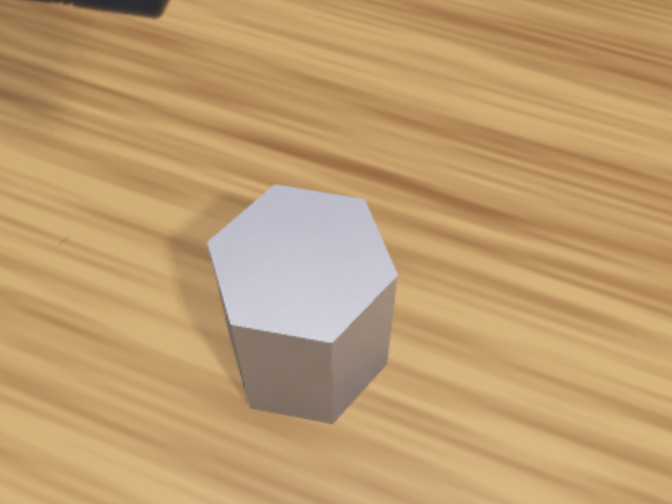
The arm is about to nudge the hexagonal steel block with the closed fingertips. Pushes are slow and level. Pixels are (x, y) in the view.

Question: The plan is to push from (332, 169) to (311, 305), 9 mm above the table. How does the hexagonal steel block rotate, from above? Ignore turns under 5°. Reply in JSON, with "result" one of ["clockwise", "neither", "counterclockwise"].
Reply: {"result": "neither"}
